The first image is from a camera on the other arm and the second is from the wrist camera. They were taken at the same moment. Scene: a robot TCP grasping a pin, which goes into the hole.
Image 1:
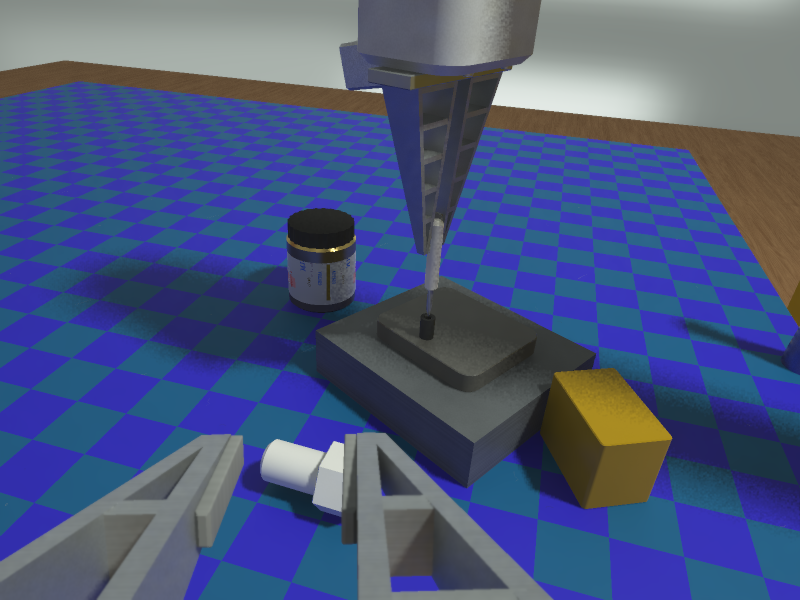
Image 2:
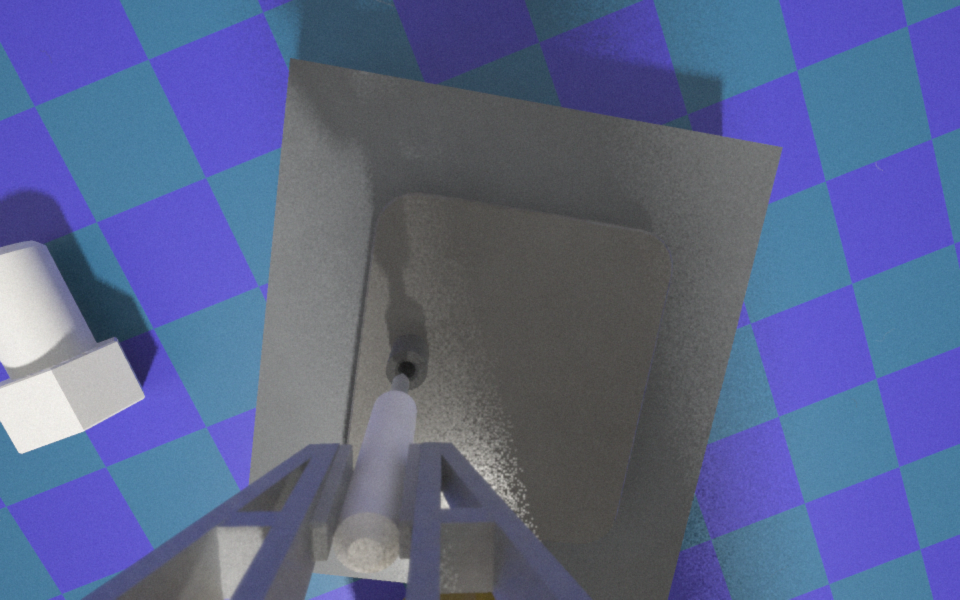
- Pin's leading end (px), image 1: [428, 316]
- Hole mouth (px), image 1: [428, 317]
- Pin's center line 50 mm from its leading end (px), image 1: [435, 239]
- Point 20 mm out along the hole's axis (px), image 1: [430, 287]
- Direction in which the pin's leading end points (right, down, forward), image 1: [-0.05, 0.86, 0.50]
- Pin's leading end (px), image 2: [402, 374]
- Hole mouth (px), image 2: [406, 370]
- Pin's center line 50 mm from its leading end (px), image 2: [376, 499]
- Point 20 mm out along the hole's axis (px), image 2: [399, 405]
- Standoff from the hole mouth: 1 mm
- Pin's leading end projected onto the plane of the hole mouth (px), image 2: [402, 373]
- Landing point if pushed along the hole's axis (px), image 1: [428, 317]
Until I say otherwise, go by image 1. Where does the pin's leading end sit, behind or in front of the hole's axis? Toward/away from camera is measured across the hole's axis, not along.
In front
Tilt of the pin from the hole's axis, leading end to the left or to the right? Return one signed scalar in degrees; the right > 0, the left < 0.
0
